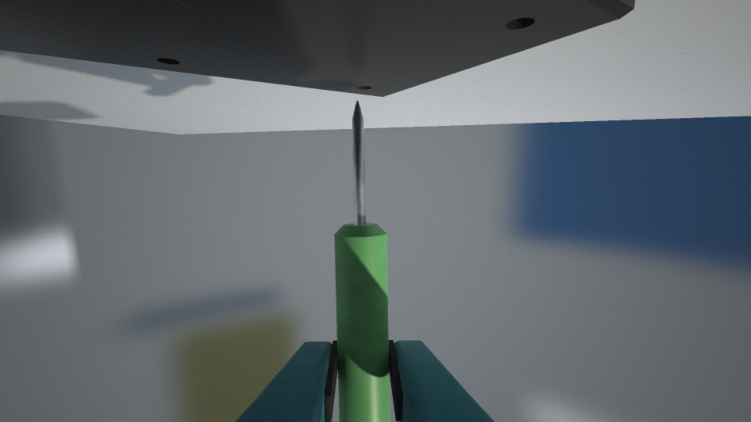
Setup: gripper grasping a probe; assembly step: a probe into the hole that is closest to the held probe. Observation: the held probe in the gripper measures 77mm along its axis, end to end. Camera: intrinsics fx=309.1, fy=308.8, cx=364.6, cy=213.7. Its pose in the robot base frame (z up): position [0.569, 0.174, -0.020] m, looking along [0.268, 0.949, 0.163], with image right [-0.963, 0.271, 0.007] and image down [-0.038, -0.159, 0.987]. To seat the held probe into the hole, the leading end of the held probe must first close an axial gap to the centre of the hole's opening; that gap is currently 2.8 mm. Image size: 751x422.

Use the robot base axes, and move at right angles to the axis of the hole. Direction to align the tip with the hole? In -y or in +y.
+y
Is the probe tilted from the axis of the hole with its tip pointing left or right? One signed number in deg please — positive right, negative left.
-0.8
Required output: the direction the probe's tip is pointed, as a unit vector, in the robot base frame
[0.04, 0.10, -0.99]
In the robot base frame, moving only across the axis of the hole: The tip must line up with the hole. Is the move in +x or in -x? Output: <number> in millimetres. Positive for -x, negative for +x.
1
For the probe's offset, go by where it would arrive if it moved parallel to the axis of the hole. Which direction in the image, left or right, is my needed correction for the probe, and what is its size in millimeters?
Right, 1 mm
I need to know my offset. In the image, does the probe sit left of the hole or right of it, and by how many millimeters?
Left of it, 1 mm
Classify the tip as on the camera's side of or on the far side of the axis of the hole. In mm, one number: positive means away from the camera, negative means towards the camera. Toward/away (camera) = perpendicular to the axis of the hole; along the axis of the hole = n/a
-1
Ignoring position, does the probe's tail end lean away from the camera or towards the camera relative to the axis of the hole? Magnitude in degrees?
Towards, 6.3°
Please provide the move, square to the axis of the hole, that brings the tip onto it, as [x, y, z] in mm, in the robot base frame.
[-1.2, 1.3, 0.0]
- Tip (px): (357, 100)
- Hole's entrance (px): (364, 87)
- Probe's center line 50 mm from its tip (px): (362, 333)
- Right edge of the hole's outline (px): (371, 87)
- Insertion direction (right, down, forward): [-0.01, -0.99, -0.16]
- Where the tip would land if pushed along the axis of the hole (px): (357, 86)
